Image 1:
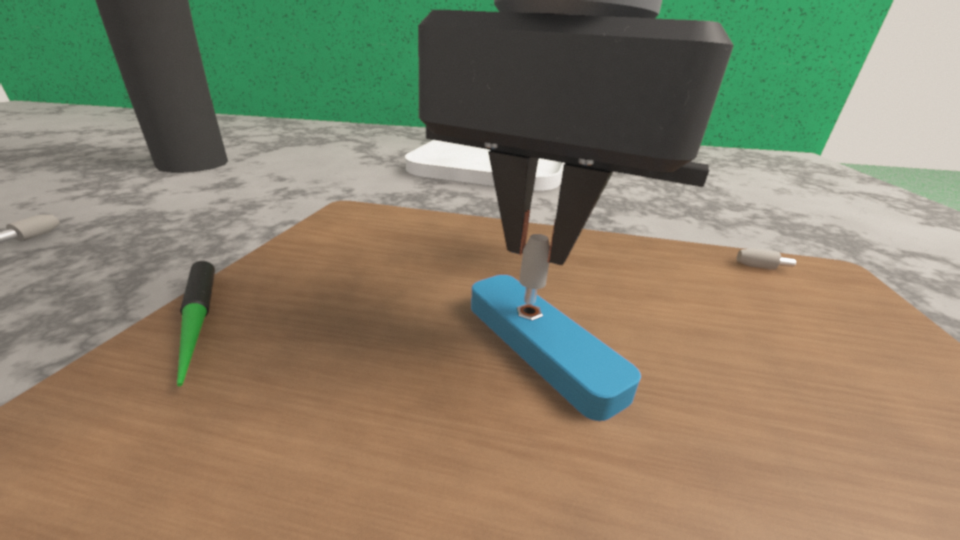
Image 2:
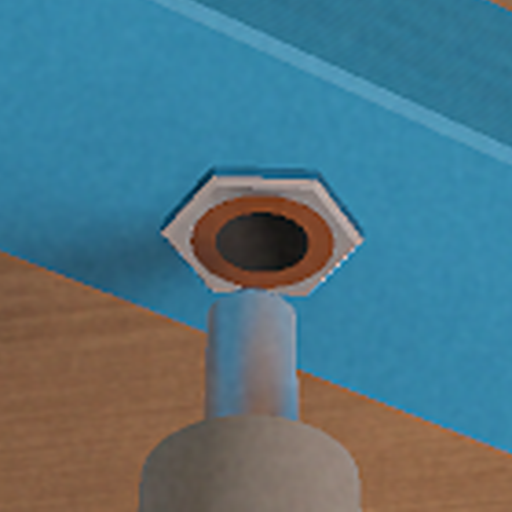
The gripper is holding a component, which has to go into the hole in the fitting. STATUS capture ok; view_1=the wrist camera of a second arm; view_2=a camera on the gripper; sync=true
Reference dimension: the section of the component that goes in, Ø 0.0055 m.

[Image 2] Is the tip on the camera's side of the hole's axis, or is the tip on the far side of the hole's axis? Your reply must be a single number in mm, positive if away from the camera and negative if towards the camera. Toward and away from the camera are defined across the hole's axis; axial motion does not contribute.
0.1
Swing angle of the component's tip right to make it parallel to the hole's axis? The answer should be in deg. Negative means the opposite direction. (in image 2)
1
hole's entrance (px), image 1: [529, 310]
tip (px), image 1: [529, 302]
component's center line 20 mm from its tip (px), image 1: [535, 264]
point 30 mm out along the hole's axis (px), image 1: [536, 254]
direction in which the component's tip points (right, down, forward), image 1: [-0.07, 0.87, 0.49]
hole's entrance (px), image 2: [262, 242]
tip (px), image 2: [251, 307]
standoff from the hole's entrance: 4.6 mm
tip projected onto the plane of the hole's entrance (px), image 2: [253, 243]
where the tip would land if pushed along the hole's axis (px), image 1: [528, 310]
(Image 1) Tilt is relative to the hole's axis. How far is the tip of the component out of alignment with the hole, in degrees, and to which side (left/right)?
2 degrees, left
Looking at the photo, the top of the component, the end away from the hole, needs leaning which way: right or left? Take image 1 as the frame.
left
